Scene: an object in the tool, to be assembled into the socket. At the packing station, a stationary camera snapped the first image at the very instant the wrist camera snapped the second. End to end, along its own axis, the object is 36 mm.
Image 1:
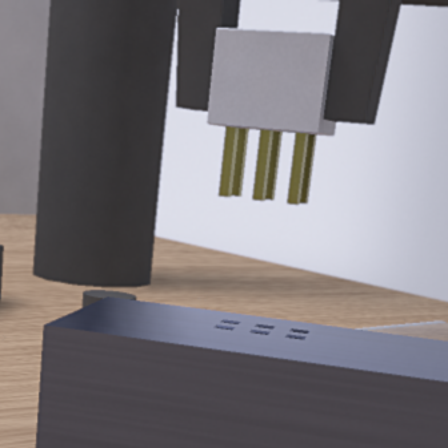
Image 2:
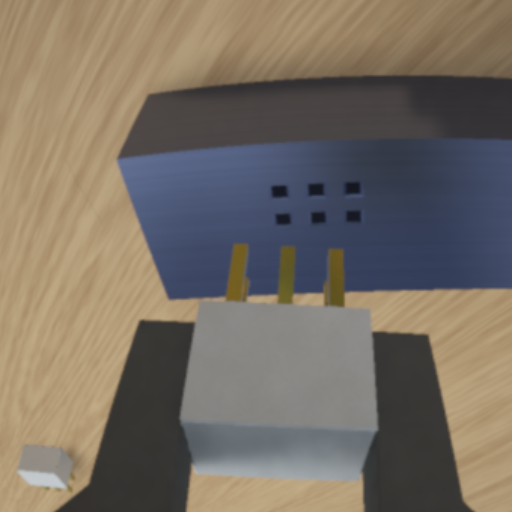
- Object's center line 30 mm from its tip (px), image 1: (279, 62)
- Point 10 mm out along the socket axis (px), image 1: (267, 285)
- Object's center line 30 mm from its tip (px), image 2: (279, 419)
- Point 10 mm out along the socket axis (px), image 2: (316, 235)
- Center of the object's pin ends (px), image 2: (287, 267)
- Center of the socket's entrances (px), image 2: (317, 205)
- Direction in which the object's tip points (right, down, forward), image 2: [0.01, -0.81, 0.59]
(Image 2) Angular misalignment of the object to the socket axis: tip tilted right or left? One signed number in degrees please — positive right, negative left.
0
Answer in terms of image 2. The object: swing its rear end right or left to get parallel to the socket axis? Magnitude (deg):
0 degrees
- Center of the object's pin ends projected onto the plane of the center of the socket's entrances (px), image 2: (293, 173)
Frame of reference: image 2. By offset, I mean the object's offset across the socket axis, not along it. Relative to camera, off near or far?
Near
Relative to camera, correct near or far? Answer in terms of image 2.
Far
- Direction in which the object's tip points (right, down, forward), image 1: [-0.09, 0.96, 0.26]
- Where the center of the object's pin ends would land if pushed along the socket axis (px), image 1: (248, 320)
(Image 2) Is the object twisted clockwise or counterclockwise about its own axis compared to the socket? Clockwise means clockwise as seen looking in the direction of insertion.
Clockwise
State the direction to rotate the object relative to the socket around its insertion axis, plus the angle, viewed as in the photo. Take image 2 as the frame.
counterclockwise, 8°
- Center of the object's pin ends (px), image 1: (263, 200)
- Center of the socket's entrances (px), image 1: (262, 329)
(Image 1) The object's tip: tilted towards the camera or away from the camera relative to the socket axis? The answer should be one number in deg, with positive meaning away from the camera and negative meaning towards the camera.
0
